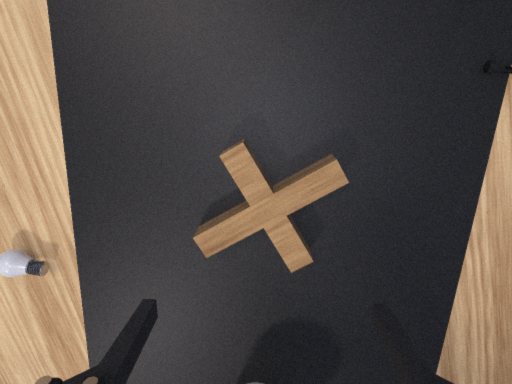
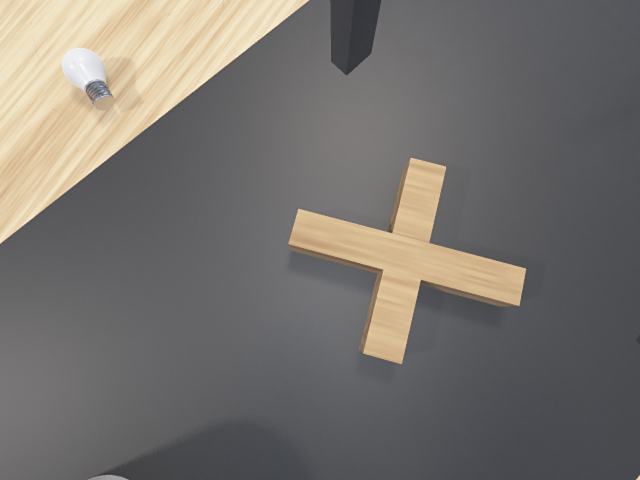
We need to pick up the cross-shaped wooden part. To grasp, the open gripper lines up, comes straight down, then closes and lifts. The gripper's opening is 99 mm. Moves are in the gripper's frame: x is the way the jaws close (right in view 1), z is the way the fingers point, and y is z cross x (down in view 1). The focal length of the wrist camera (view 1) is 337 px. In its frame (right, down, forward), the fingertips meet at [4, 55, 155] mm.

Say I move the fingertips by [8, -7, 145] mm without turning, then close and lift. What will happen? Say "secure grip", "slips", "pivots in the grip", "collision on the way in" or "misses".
secure grip

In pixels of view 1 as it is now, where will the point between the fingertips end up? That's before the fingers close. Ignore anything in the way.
[273, 200]

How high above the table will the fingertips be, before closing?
9 mm

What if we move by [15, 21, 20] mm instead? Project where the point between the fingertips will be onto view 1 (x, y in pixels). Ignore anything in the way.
[292, 321]

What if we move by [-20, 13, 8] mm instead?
[222, 322]
